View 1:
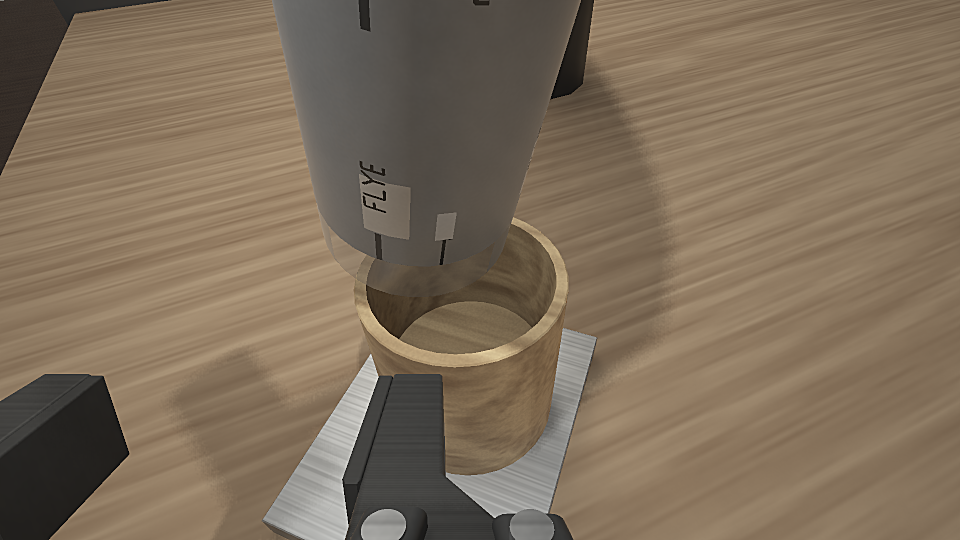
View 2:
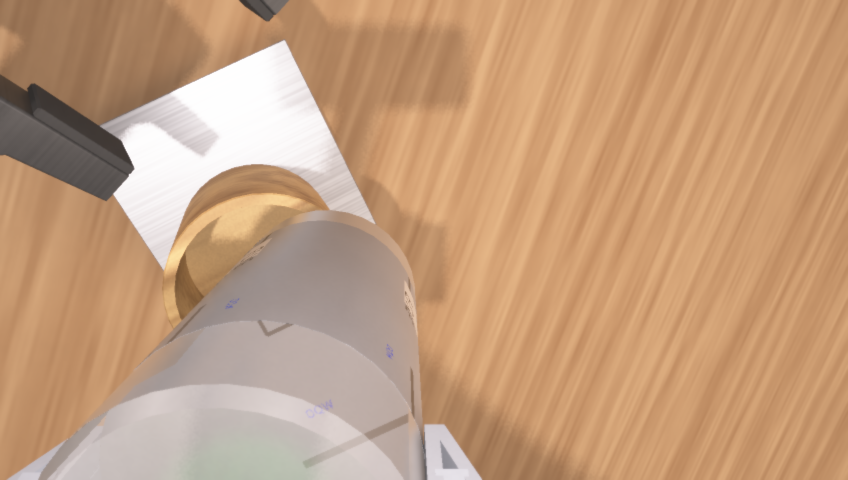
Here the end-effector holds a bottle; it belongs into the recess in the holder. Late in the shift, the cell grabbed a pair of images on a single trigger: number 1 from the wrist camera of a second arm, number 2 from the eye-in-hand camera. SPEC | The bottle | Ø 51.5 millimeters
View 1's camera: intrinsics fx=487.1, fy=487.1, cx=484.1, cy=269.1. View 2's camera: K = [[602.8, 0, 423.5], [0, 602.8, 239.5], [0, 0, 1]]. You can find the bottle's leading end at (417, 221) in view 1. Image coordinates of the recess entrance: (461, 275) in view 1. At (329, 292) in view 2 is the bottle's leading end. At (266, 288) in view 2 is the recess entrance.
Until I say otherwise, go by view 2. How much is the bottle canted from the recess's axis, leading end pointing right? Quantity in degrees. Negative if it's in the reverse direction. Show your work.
Leading end at (329, 292)
50 mm back along its center line: (302, 365)
If it were straight, that would be at (361, 365)
The difference has a component of 56.8 px left
At about 4.57 px/mm, that's 56.8 / 4.57 = 12.4 mm
Its rear end leans asin(12.4 / 50) = 14° that way, so its leading end points right
Answer: 14

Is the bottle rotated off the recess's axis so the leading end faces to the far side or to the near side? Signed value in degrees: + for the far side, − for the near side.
4

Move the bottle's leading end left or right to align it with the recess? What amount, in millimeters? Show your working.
Leading end at (329, 292), recess at (266, 288)
Gap along the axis ≈ 8.8 mm
Pushed straight in, it lands at (325, 283)
Its miss has a component of 57.9 px right
Scale that way ≈ 3.29 px/mm
Offset = 57.9 / 3.29 = 17.6 mm
Answer: left, 17.6 mm

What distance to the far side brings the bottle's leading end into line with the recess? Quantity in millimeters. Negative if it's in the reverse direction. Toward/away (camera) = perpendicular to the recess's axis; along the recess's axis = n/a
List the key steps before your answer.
View 2: leading end at (329, 292), recess at (266, 288)
View 1: leading end at (417, 221), recess at (461, 275)
Let g be the gap along the axis, d the offset away from view 2's camera, and s the offset to the right in view 2
s ≈ 17.6 mm
In view 2 it looks 4.1 mm out along the axis: 0.33 g + 0.94 d - 0.13 s = 4.1
In view 1 it looks 16.2 mm out along the axis: 0.69 g + 0.56 d + 0.45 s = 16.2
Solving: g = 9.1 mm, d = 3.6 mm
Answer: -3.6
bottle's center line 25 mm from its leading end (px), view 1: (420, 157)
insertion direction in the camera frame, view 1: [0.02, 0.70, 0.72]
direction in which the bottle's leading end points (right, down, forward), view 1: [-0.15, 0.53, 0.83]
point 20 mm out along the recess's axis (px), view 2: (270, 312)
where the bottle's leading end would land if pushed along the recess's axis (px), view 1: (420, 244)
